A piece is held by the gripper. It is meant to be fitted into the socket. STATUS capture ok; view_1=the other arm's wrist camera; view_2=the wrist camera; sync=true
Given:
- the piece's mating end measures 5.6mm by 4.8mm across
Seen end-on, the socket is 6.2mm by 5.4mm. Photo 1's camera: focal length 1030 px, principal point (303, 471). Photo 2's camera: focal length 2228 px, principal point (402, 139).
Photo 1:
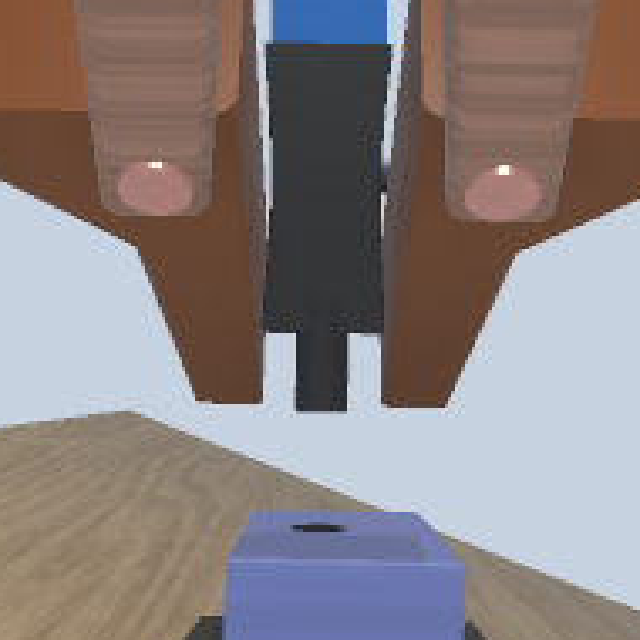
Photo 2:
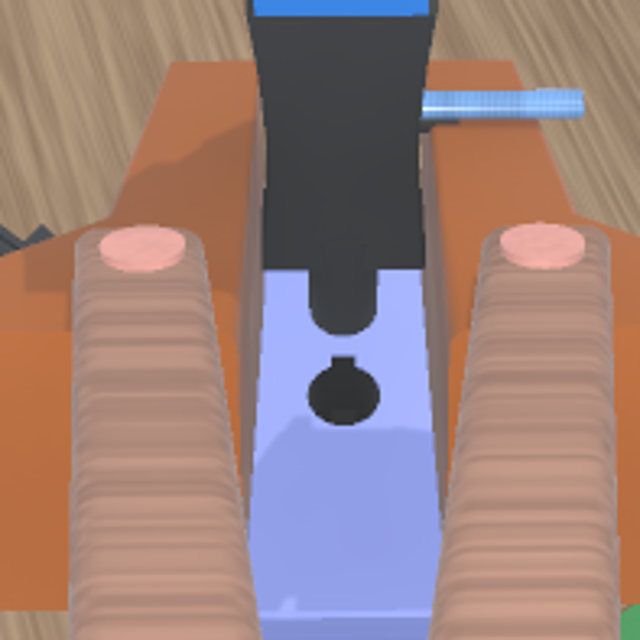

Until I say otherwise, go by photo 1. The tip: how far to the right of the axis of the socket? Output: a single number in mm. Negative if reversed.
0.0
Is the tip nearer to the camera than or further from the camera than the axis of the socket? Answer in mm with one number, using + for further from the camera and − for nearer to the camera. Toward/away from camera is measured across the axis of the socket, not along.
0.0
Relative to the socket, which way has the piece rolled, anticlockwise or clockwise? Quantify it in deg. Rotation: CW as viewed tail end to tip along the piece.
0.0°
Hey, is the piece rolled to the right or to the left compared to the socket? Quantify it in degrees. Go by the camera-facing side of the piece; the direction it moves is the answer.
0.0°
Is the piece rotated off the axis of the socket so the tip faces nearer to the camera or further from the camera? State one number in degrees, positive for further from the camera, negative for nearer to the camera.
0.0
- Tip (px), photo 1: (321, 412)
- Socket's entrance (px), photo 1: (318, 528)
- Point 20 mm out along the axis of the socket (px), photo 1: (323, 312)
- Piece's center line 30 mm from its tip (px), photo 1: (327, 79)
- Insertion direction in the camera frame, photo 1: [-0.02, 1.00, 0.07]
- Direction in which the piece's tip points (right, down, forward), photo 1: [-0.02, 1.00, 0.07]
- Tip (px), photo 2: (343, 310)
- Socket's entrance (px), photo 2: (343, 395)
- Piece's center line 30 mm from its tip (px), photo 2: (341, 20)
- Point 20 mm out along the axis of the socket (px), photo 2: (342, 231)
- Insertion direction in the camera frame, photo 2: [-0.02, 0.64, 0.77]
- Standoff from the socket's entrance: 10.8 mm
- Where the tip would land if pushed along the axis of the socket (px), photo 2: (343, 395)
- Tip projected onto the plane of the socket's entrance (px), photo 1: (318, 528)
